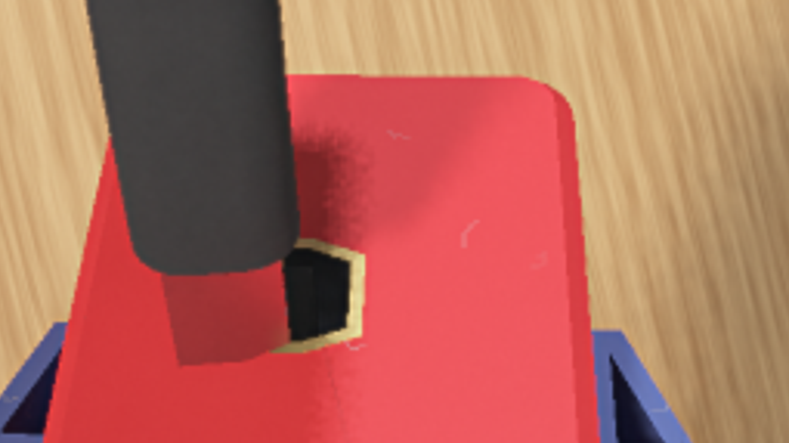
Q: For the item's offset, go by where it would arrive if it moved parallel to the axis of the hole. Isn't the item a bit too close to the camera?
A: Yes
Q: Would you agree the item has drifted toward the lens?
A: Yes
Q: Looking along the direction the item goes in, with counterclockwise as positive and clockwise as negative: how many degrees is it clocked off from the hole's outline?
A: 8°
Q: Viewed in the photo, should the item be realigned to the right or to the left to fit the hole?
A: Right
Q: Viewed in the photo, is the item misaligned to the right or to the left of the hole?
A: Left
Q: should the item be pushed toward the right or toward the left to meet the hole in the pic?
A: toward the right
